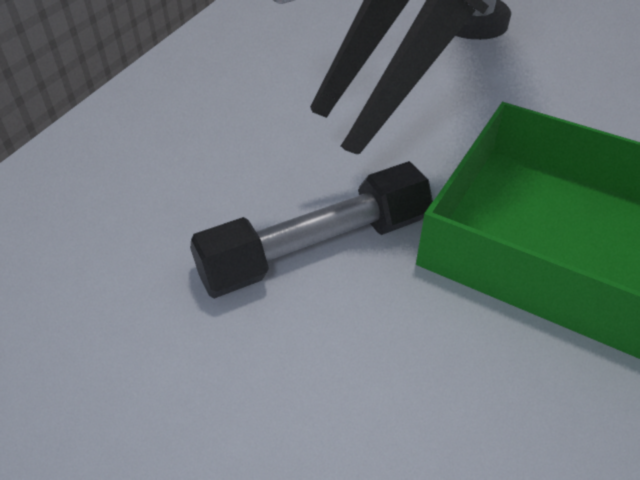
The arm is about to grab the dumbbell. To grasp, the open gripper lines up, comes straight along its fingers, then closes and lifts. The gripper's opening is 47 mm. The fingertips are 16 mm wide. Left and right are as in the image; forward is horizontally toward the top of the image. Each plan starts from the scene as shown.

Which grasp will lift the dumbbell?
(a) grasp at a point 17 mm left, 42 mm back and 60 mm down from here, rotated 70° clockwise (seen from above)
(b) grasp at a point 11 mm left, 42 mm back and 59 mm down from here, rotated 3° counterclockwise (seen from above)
(b)

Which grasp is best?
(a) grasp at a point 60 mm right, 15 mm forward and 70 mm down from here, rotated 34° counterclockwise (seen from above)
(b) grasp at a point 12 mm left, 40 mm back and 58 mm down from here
(b)

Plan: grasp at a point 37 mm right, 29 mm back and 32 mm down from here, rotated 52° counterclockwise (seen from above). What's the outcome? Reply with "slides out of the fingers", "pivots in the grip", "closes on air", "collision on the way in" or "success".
closes on air

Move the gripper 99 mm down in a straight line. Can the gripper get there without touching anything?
No.

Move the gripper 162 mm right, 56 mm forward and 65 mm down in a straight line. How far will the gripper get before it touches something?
About 91 mm

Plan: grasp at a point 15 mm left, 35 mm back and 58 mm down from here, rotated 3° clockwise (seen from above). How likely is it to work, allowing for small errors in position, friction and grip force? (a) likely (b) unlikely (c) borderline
a

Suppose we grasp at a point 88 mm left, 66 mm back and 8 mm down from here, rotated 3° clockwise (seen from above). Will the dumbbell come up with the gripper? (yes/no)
no

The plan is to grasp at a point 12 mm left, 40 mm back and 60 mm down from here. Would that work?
Yes.

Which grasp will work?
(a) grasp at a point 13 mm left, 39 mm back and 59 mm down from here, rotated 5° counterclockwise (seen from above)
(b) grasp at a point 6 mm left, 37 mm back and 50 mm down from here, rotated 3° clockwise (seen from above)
(a)
